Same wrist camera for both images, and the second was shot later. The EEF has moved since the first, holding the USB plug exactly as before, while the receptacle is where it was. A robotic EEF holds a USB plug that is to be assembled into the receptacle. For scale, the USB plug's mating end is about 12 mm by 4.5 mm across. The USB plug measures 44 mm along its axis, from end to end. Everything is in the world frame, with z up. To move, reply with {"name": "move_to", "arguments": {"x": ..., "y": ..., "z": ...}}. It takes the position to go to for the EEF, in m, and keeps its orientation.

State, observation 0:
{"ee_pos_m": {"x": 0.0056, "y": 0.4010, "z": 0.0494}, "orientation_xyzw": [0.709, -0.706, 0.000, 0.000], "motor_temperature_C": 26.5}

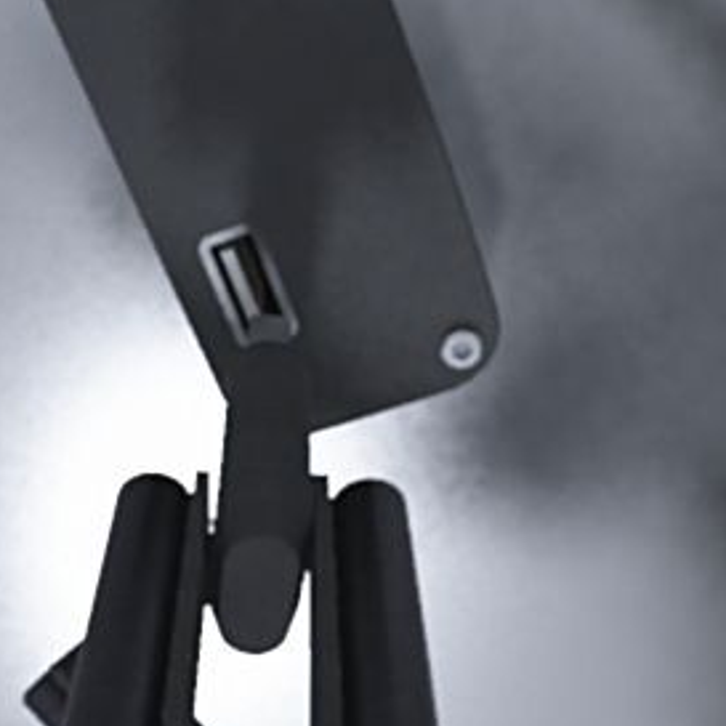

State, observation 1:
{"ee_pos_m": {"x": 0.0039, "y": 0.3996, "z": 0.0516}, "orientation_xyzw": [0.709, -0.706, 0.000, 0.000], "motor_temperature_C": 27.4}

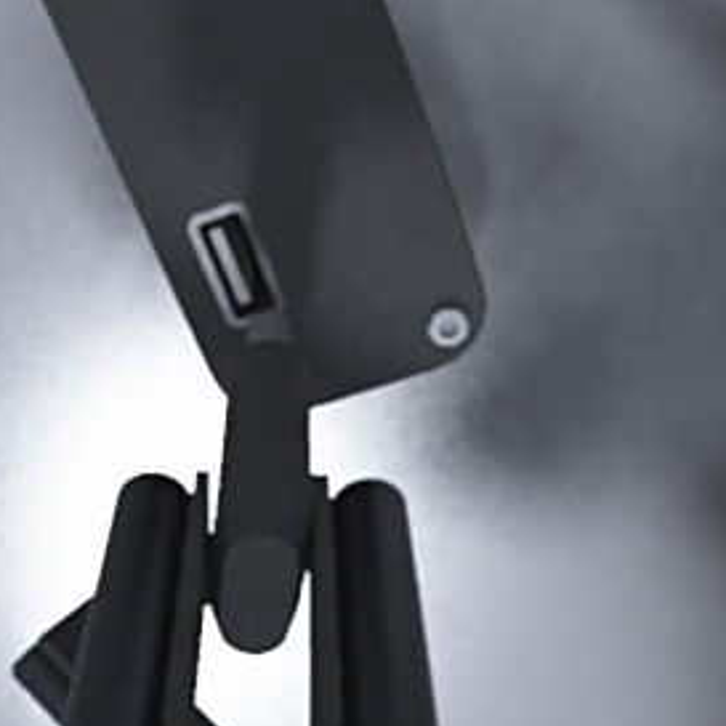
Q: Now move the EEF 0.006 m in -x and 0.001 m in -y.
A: {"name": "move_to", "arguments": {"x": -0.0021, "y": 0.3986, "z": 0.0516}}
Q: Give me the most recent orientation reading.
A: [0.709, -0.706, 0.000, 0.000]
